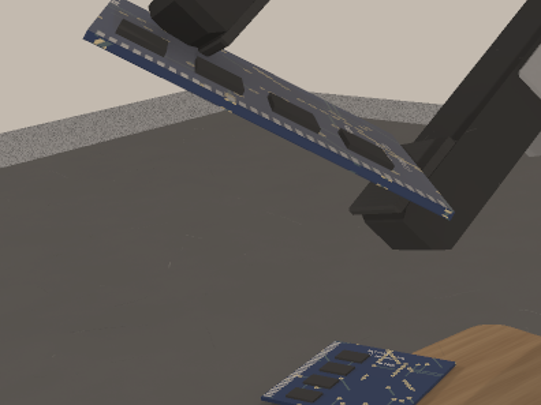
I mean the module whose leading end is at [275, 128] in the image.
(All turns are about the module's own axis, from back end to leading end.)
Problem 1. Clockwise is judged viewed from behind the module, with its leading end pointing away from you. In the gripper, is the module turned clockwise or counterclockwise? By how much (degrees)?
17.3° clockwise
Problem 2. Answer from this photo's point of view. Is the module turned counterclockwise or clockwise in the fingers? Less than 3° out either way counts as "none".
Counterclockwise
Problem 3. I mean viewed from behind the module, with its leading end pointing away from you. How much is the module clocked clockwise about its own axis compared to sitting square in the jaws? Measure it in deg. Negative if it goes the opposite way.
17.3
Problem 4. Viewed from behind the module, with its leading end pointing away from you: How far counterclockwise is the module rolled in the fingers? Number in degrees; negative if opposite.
-17.3
